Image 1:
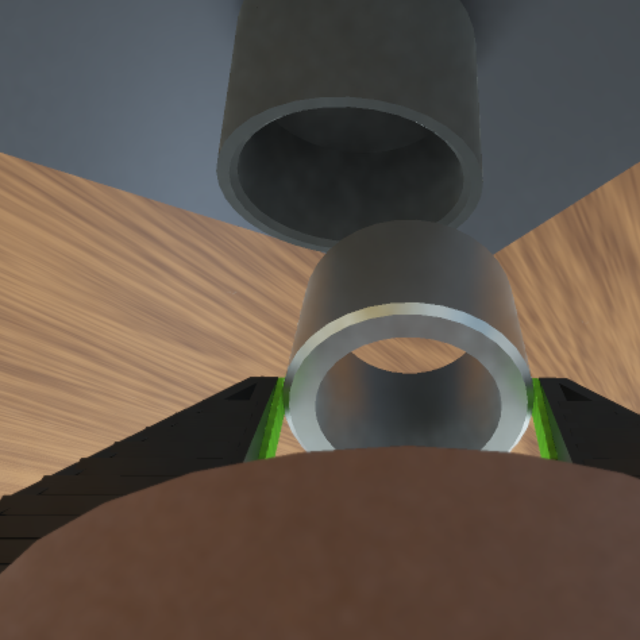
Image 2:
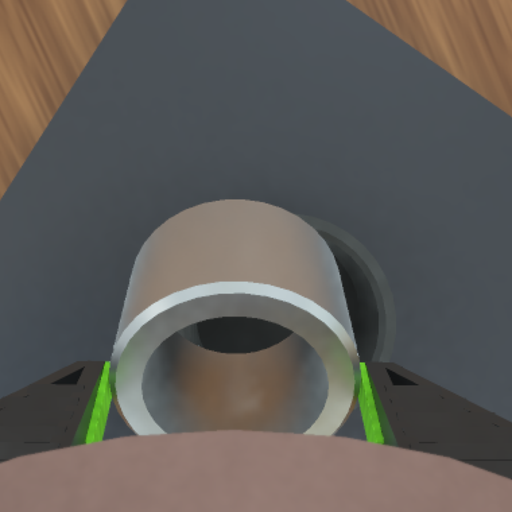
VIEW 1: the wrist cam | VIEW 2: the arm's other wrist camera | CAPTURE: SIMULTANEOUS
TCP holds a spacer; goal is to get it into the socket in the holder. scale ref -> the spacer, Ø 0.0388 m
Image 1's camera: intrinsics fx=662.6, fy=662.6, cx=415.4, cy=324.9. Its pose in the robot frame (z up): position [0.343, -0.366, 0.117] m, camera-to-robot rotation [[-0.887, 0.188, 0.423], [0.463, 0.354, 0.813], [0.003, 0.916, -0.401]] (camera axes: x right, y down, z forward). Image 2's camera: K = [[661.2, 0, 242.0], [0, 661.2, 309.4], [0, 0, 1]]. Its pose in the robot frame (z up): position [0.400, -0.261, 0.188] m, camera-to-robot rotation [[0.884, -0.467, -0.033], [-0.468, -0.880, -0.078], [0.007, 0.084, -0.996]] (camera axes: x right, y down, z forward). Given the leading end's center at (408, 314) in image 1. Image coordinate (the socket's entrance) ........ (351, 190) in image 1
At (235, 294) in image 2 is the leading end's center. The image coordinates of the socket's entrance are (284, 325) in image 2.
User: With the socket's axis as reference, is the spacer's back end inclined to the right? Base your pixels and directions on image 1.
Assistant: No
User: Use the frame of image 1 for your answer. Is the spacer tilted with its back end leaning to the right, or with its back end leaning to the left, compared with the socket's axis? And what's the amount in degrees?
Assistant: Left, 2°
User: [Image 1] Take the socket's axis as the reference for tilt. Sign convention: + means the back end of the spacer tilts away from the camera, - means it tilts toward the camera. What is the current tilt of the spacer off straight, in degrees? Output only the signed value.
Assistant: -31
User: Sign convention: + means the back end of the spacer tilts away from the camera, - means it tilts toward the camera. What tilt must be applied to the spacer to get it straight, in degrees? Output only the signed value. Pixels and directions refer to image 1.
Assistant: +31
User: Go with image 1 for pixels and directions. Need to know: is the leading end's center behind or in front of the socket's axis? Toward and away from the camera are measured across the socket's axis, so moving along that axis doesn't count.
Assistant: Behind
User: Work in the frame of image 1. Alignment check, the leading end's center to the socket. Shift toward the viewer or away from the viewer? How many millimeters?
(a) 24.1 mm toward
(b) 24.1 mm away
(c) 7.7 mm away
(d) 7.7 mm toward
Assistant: d
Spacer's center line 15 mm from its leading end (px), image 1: (408, 365)
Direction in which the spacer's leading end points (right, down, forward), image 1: [-0.01, -0.58, 0.81]
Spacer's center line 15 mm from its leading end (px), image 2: (235, 345)
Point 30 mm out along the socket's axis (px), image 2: (297, 344)
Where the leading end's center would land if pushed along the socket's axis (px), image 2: (235, 288)
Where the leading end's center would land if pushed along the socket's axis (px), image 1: (409, 214)
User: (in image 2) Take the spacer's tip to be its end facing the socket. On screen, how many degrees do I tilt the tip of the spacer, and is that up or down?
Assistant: 31°, down
